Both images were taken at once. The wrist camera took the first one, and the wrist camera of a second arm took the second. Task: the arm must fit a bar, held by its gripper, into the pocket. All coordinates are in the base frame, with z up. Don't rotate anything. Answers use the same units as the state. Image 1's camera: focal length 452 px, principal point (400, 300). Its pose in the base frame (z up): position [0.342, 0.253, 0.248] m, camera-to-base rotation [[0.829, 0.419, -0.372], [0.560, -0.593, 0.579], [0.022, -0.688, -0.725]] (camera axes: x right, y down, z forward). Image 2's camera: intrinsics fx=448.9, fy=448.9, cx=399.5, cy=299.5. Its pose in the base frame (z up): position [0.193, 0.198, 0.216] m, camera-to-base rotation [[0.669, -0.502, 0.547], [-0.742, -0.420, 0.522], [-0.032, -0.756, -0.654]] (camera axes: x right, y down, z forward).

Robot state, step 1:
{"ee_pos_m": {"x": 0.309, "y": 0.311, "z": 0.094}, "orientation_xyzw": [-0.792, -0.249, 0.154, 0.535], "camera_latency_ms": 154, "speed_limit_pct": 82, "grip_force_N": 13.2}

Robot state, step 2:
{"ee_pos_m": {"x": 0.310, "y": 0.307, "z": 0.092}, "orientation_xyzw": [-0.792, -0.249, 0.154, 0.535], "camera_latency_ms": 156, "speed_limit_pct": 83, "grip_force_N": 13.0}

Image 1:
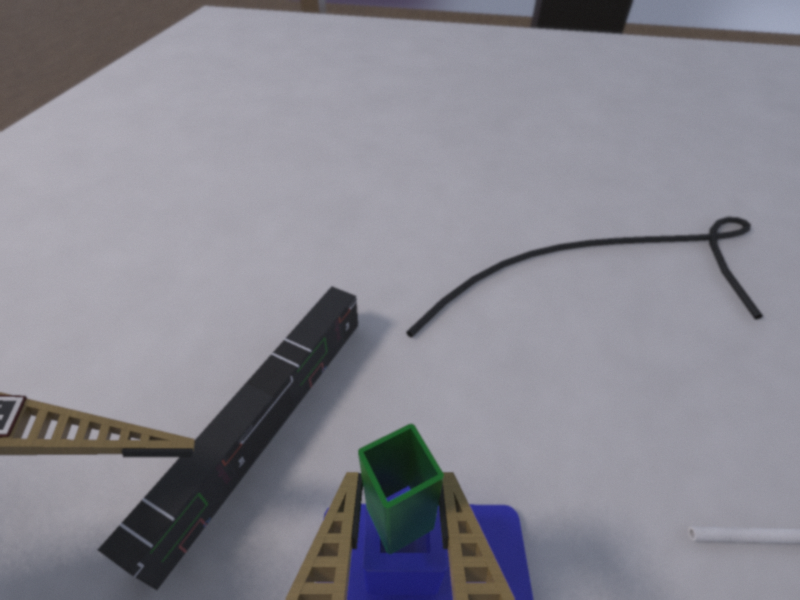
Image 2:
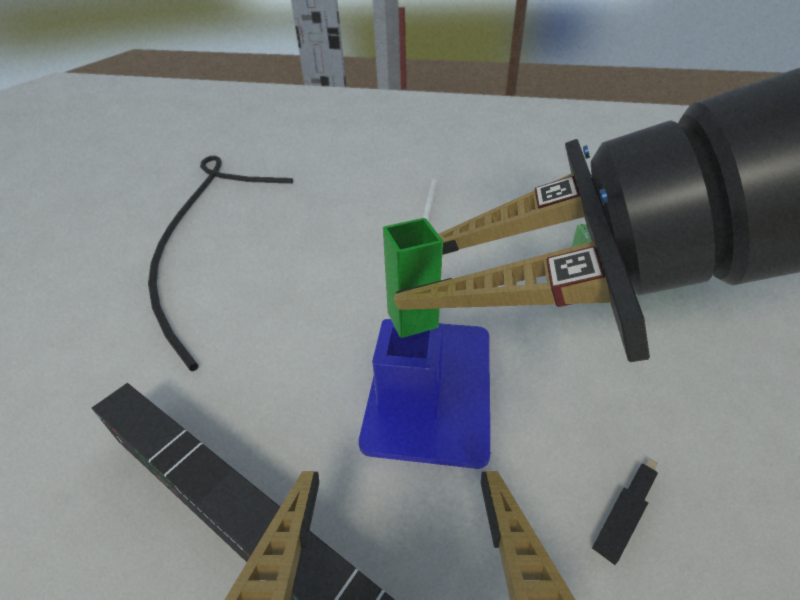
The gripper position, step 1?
{"x": 0.309, "y": 0.311, "z": 0.094}

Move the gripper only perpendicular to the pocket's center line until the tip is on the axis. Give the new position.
{"x": 0.311, "y": 0.311, "z": 0.092}

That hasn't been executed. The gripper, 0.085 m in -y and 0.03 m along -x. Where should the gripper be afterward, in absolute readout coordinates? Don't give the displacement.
{"x": 0.280, "y": 0.222, "z": 0.092}
